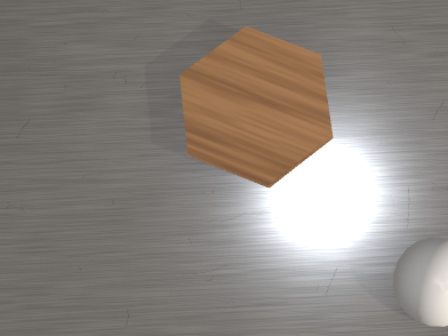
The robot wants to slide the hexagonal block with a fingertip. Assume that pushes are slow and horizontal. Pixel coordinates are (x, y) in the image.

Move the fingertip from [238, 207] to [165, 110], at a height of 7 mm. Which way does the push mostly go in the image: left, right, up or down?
up

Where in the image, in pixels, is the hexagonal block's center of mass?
[257, 106]

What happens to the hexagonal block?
It slides, and turns clockwise by about 25° (seen from above).
